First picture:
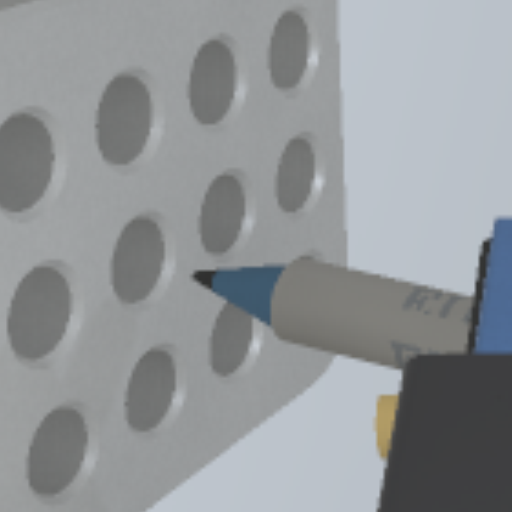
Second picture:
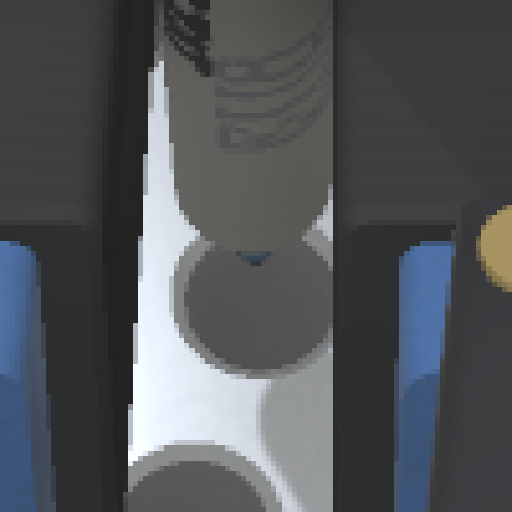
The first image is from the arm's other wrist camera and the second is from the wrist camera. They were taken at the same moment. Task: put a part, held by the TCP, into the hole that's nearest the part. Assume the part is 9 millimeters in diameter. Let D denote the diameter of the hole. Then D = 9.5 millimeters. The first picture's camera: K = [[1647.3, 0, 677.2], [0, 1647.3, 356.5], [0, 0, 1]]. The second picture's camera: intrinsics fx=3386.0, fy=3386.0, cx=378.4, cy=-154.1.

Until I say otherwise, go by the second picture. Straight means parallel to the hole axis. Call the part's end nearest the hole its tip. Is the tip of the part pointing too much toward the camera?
No
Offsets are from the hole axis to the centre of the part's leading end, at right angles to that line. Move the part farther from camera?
Yes
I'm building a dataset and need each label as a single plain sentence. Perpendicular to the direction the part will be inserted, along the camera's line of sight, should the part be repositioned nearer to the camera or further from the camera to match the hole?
It should be repositioned further from the camera.
